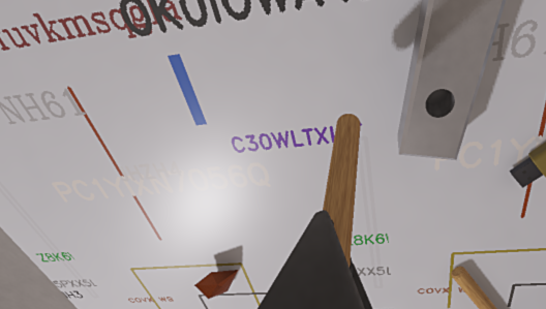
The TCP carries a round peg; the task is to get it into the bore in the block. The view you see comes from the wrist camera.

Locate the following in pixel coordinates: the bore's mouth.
[440, 103]
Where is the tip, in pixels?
[348, 123]
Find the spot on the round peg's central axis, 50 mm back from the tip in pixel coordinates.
[339, 198]
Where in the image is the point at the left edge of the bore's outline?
[425, 105]
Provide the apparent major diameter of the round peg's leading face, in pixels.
18 px
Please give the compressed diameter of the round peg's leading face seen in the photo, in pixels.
17 px
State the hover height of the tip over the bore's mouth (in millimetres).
10.3 mm
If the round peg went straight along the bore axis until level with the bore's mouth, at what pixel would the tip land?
[350, 114]
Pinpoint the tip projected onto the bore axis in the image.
[443, 112]
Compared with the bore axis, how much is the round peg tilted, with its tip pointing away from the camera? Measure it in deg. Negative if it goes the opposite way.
-7
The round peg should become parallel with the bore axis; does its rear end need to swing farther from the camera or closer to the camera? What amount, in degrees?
Closer, 7°
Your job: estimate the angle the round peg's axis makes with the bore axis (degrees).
7°
